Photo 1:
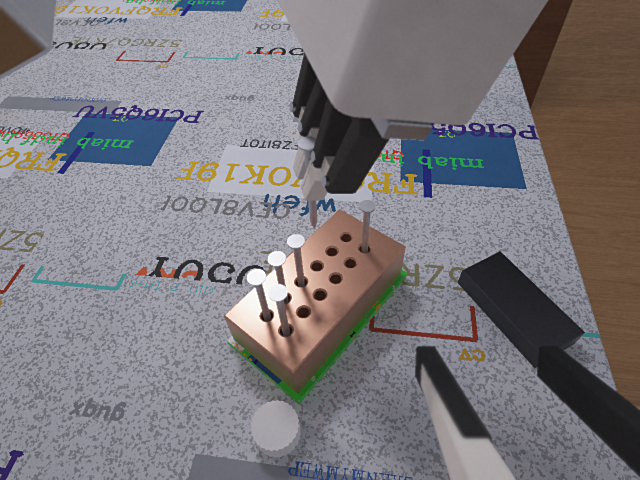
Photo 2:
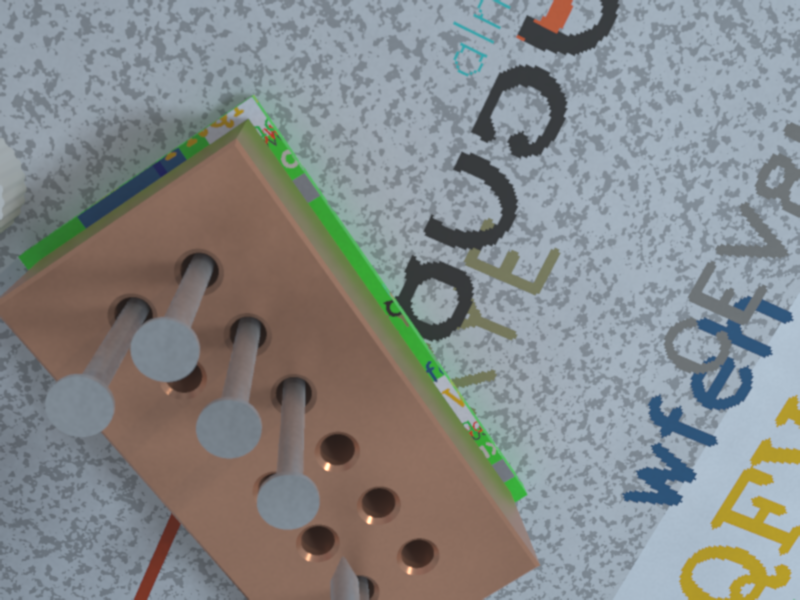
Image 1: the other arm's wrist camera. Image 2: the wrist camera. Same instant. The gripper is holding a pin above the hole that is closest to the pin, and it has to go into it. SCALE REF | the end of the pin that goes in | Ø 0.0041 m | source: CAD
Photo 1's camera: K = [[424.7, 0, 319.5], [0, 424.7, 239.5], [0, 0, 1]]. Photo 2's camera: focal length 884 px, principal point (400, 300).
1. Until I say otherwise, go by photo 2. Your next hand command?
It's lined up and straight, so push it straight in.
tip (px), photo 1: (314, 228)
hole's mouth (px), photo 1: (317, 265)
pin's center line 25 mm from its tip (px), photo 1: (311, 195)
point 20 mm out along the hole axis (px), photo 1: (315, 245)
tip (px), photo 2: (343, 558)
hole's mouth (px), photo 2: (337, 452)
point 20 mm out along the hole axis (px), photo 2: (340, 508)
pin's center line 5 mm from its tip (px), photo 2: (344, 577)
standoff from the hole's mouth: 34.2 mm
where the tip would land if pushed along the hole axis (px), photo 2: (337, 452)
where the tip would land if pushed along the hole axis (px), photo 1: (317, 265)
